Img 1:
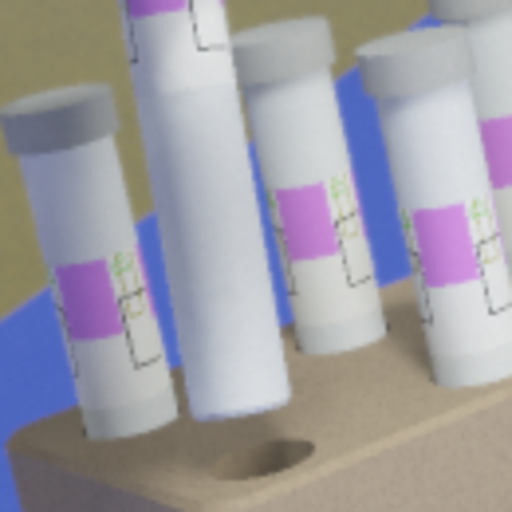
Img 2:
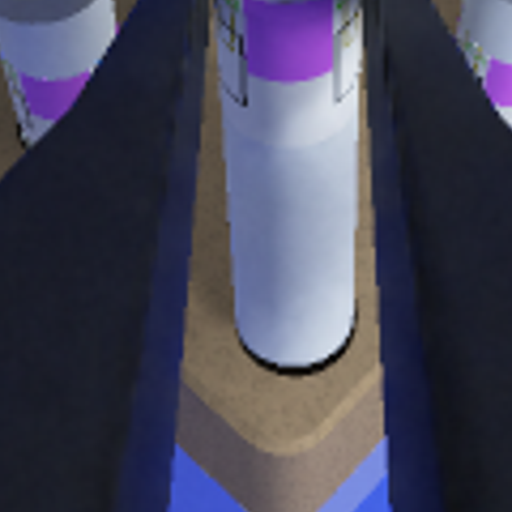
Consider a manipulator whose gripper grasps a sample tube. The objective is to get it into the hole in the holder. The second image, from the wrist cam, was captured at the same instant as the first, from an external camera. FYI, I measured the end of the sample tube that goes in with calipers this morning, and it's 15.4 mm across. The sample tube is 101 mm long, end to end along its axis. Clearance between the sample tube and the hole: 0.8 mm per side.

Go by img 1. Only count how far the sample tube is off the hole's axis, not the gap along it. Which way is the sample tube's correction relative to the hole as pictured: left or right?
Right
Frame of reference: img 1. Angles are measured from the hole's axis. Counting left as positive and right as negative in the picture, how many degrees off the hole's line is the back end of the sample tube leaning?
-3°
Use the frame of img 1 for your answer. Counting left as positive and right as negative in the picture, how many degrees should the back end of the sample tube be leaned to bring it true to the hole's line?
3°
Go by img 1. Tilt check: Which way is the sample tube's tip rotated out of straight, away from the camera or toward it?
The tip is rotated 12° toward the camera.
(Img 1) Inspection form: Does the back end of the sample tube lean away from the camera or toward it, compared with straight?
The back end leans 12° away from the camera.
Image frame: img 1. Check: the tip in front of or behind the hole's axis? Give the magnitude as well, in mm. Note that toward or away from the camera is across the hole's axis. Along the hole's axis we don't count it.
In front, 3 mm
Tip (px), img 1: (242, 411)
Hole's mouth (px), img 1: (261, 459)
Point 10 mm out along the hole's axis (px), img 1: (247, 399)
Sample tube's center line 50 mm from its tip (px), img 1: (186, 92)
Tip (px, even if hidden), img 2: (294, 316)
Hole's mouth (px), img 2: (295, 315)
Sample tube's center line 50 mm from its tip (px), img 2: (289, 91)
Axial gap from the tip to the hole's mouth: 9 mm
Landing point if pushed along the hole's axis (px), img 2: (293, 337)
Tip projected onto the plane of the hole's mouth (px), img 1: (255, 467)
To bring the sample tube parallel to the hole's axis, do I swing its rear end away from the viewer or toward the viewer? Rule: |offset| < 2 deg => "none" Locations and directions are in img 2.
Toward
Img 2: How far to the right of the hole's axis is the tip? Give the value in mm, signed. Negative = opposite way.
0
